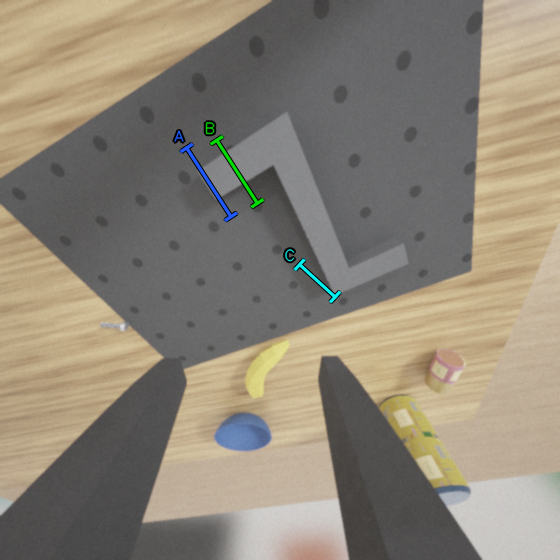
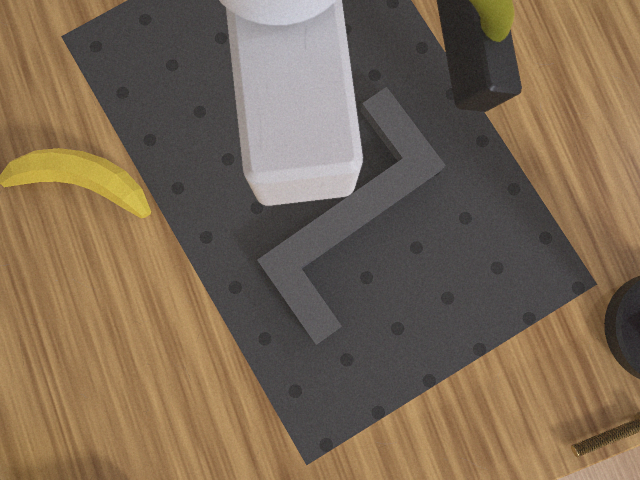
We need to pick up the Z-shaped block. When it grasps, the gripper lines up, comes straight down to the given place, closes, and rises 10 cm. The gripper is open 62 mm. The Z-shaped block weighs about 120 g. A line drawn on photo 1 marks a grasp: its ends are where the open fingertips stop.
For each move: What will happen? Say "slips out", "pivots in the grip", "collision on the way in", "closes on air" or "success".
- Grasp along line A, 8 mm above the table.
success
